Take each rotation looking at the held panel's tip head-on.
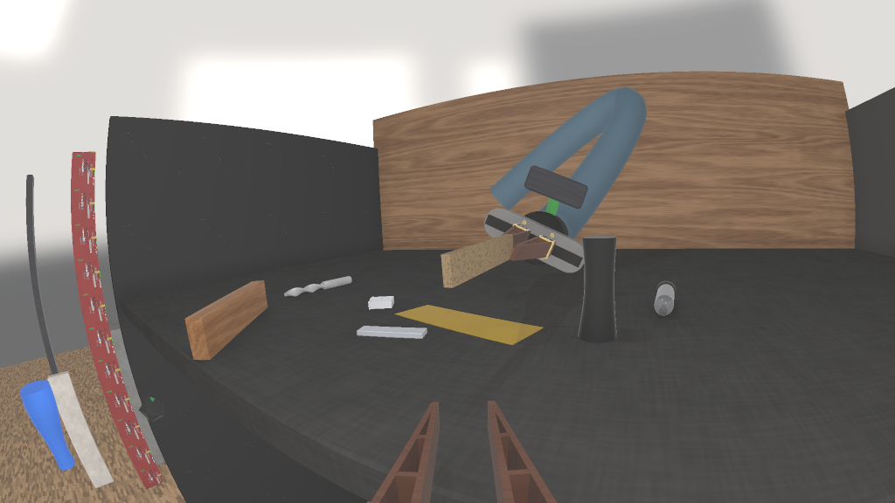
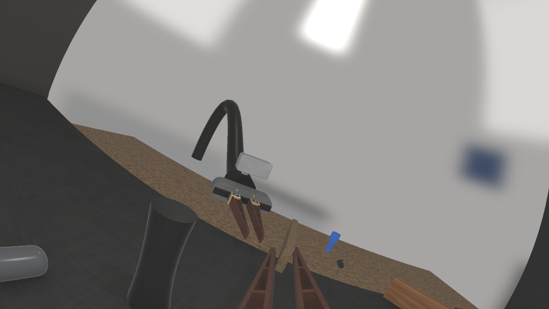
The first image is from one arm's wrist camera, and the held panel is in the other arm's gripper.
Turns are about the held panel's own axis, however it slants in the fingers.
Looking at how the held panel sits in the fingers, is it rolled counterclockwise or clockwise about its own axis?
Counterclockwise
